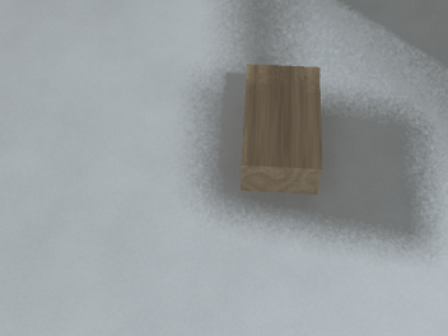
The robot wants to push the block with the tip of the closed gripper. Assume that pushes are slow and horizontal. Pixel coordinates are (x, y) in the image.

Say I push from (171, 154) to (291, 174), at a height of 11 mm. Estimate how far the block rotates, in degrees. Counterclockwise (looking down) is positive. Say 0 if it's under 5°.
50
